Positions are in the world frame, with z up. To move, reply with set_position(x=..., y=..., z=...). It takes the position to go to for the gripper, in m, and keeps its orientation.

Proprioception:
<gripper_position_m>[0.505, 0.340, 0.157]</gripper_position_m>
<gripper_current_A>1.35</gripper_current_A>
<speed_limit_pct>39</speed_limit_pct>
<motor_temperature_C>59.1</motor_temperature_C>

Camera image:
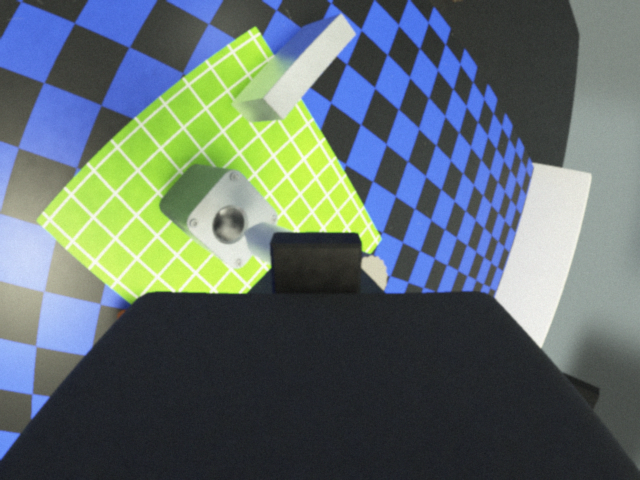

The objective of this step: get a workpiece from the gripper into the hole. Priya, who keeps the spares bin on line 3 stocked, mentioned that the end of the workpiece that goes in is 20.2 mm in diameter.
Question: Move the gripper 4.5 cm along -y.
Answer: set_position(x=0.505, y=0.295, z=0.157)
